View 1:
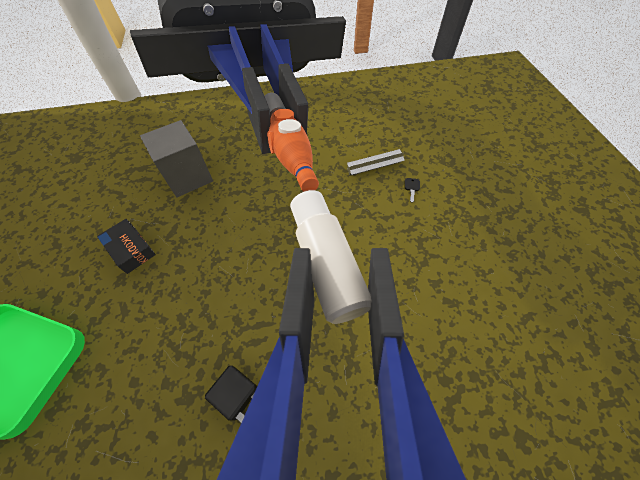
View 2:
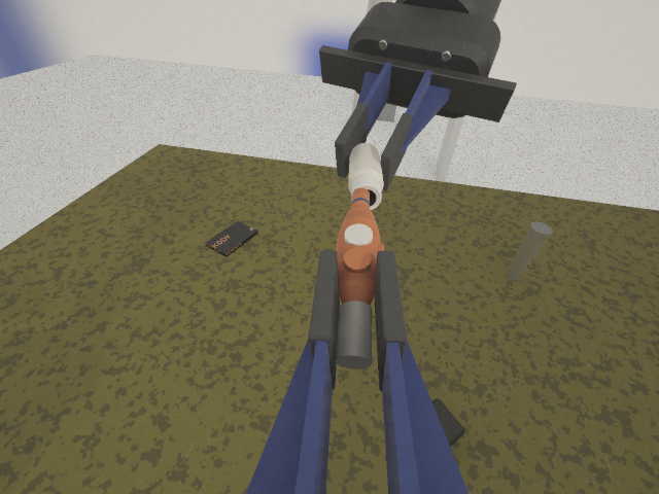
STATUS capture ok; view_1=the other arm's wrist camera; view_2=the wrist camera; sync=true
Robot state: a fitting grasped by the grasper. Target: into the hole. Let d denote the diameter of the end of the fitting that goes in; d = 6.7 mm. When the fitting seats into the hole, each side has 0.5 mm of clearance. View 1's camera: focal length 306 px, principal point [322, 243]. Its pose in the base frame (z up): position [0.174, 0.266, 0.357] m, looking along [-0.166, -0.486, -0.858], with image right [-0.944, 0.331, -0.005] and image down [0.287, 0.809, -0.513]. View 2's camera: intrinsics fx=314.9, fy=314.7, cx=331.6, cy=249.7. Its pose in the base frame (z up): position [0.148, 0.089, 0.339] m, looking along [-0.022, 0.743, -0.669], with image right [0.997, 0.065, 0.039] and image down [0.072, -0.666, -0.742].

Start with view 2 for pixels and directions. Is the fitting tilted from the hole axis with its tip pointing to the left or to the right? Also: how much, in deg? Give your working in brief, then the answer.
Tip at [361, 194]
50 mm back along its center line: [355, 307]
If it were straight, that would be at [362, 284]
The difference has a component of 8.6 px to the left
At about 3.64 px/mm, that's 8.6 / 3.64 = 2.4 mm
Its tail end leans asin(2.4 / 50) = 3° that way, so its tip points to the right
=> Right, 3 degrees
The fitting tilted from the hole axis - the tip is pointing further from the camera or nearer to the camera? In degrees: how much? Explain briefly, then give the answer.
If it were straight, the fitting would be seen about 28° from end-on
It's seen about 40° from end-on
Its tail end leans 40 - 28 = 12° further from the camera, so its tip points nearer to the camera
=> Nearer, 12 degrees
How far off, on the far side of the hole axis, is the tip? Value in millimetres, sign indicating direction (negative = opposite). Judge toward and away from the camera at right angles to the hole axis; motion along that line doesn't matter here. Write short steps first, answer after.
View 2: tip at [361, 194], hole at [366, 198]
View 1: tip at [310, 186], hole at [306, 200]
Let g be the gap along the axis, d the offset away from view 2's camera, and s the offset to the right in view 2
s ≈ -2.1 mm
In view 2 it looks -1.8 mm out along the axis: 0.48 g + 0.87 d + 0.01 s = -1.8
In view 1 it looks 4.4 mm out along the axis: 0.83 g - 0.53 d + 0.18 s = 4.4
Solving: g = 3.3 mm, d = -3.9 mm
=> -3.9
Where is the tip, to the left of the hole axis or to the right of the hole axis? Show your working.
Tip at [361, 194], hole at [366, 198]
Gap along the axis ≈ 3.2 mm
Pushed straight in, it lands at [361, 190]
Its miss has a component of 5.2 px to the left
Scale that way ≈ 2.52 px/mm
Offset = 5.2 / 2.52 = 2.1 mm
=> Left
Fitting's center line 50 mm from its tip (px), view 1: [278, 118]
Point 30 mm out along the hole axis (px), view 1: [283, 142]
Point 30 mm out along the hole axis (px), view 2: [368, 243]
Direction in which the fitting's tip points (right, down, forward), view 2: [0.09, -0.77, 0.64]
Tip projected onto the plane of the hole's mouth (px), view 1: [313, 193]
